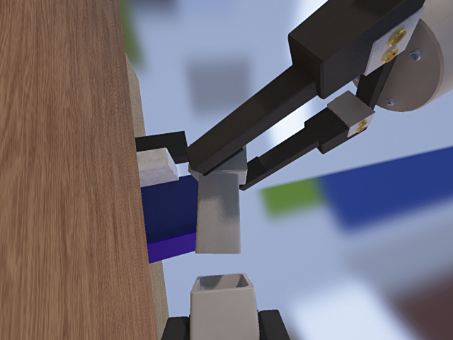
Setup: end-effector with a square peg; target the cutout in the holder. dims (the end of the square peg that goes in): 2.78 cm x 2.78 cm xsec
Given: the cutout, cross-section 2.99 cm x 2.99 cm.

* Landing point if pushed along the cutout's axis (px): (221, 281)

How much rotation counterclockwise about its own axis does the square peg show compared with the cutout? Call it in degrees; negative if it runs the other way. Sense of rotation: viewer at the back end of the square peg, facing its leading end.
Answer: -8

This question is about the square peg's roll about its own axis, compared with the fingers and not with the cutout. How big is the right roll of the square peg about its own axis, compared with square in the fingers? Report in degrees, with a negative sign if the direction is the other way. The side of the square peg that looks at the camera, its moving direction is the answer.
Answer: +25

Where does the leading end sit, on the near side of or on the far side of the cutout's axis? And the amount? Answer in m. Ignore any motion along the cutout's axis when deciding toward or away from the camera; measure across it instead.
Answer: Can't tell exactly from this view: somewhere between 0.008 m to the near side and 0.002 m to the far side. A closer look or another angle would help.

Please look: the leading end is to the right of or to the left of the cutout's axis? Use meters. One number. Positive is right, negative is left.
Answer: -0.001
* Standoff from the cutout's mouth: 0.018 m
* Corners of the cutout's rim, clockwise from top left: (200, 276), (242, 273), (249, 286), (195, 291)
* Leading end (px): (220, 250)
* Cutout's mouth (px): (222, 281)

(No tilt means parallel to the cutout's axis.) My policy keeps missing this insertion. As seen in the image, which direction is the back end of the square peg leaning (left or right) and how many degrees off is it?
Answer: Right, 3 degrees

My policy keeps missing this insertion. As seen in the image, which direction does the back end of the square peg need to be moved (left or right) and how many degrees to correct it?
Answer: Left, 3 degrees
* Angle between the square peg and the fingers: 66°

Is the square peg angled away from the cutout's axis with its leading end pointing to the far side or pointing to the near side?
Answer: Far side
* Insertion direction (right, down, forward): [0.06, 0.94, -0.34]
